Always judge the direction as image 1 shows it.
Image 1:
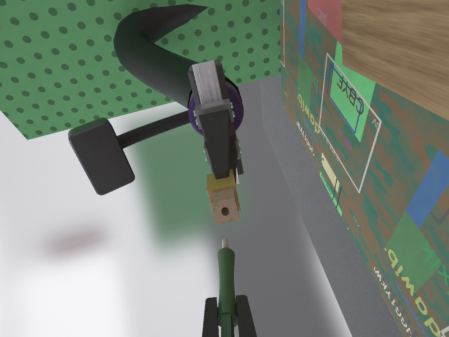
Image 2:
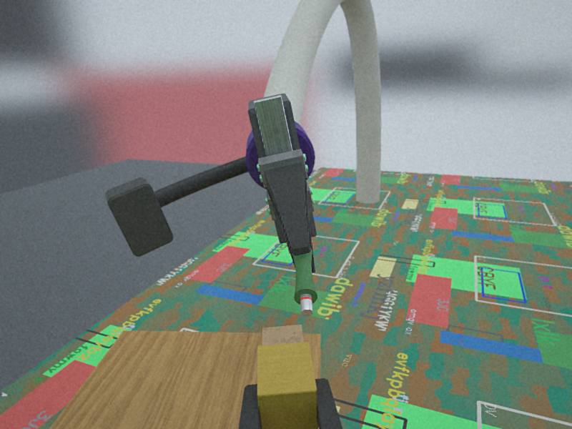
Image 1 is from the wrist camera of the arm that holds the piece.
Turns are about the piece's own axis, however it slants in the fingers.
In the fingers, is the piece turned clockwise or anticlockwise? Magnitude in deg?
8° anticlockwise
